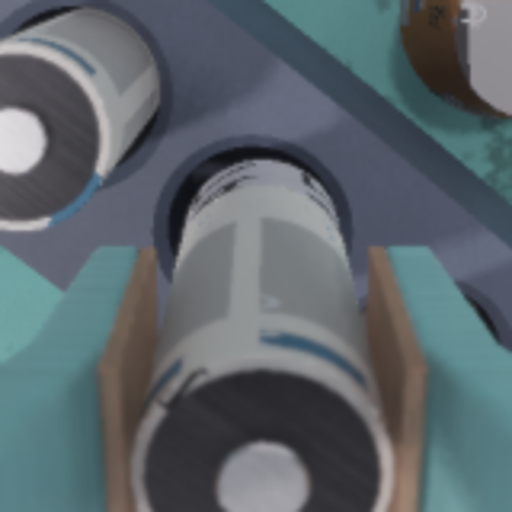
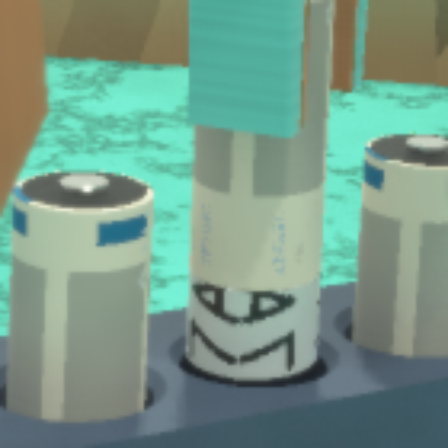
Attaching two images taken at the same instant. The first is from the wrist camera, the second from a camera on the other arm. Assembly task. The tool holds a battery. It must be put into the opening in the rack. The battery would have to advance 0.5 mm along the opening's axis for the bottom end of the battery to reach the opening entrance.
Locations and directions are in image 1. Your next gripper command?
Shift the battery 1.3 mm to the left. Then slide it straight in.
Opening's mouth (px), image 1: (252, 233)
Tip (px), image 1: (262, 234)
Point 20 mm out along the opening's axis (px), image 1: (245, 278)
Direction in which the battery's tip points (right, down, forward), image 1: [0.02, -0.35, 0.94]
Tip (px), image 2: (251, 354)
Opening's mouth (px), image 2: (254, 354)
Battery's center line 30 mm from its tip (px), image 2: (259, 176)
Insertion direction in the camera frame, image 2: [-0.07, 0.98, 0.18]
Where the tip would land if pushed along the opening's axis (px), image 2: (251, 357)
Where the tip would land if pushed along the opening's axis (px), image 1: (262, 233)
